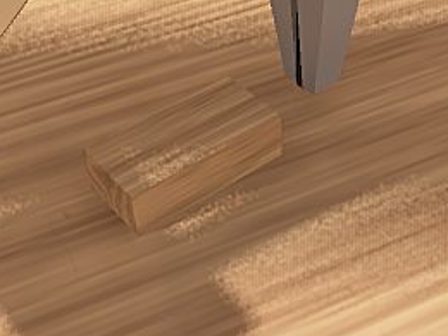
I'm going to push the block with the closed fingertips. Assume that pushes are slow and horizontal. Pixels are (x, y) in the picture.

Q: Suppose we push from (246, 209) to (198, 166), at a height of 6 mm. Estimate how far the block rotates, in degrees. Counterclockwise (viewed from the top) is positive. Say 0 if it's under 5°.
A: 0
